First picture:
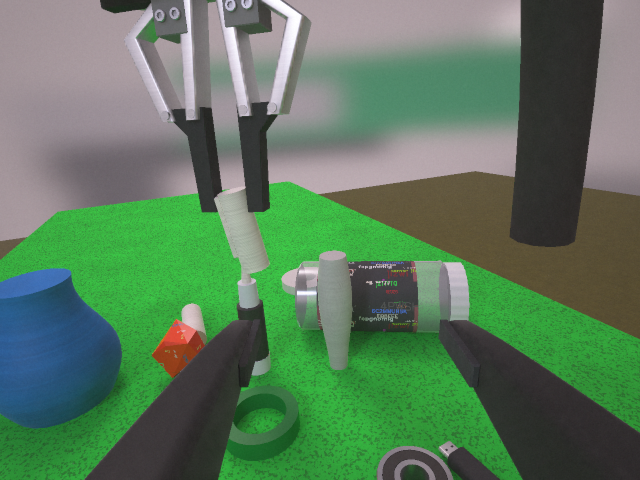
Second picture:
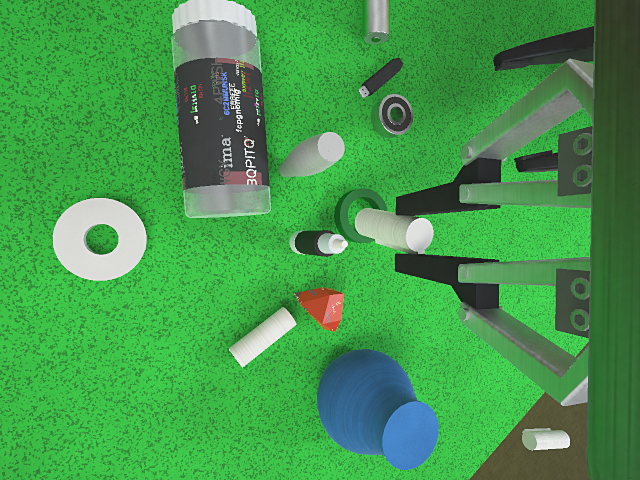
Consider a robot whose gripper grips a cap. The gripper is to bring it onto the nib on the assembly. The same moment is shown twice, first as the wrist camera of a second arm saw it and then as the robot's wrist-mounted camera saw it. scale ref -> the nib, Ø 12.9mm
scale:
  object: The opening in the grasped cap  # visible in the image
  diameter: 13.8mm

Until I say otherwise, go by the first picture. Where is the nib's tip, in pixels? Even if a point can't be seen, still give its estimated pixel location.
(244, 267)

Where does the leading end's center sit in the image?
(256, 267)

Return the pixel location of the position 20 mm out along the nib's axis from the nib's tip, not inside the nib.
(240, 236)

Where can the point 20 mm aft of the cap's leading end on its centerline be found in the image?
(246, 236)

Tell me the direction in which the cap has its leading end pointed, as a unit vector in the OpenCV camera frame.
[0.24, 0.92, 0.32]

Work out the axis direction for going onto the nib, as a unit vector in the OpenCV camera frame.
[0.07, 0.95, 0.32]

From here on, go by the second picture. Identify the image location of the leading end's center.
(366, 221)

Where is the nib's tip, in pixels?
(344, 244)

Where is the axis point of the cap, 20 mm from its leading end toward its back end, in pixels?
(386, 226)

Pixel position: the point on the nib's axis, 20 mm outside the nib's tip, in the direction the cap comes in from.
(361, 245)

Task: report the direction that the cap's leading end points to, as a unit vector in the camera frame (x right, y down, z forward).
[-0.41, -0.17, 0.89]

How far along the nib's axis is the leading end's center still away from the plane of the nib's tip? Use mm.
4.9 mm

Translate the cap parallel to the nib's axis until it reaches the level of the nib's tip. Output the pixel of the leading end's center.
(362, 222)

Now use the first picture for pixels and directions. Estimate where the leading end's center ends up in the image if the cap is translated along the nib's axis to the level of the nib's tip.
(257, 275)

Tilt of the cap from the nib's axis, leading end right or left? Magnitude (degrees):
Right, 10°

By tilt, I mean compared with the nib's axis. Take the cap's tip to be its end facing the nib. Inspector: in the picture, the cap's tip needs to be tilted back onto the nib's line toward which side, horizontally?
Left

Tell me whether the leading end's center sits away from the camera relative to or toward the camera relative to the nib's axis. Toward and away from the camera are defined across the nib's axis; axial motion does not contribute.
Toward

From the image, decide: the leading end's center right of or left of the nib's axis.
Right
